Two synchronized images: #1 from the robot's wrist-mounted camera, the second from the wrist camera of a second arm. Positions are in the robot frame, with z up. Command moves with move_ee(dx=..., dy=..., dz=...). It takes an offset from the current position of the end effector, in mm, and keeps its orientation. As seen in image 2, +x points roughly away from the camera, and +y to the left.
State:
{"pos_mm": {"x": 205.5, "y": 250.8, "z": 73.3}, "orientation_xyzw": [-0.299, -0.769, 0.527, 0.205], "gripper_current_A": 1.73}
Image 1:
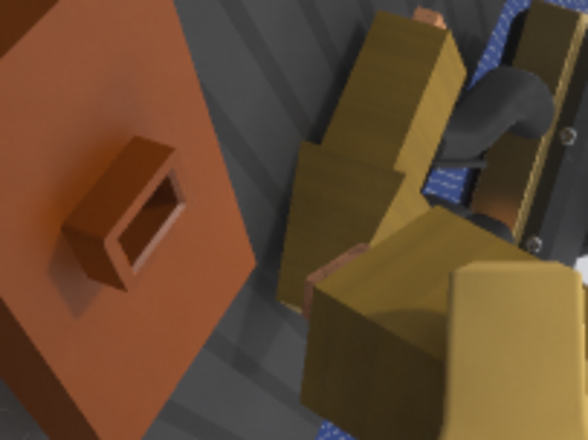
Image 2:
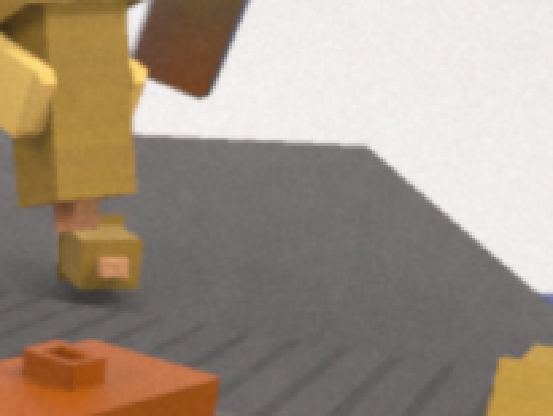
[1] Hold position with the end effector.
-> move_ee(dx=0.0, dy=0.0, dz=0.0)
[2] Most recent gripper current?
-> 1.73 A
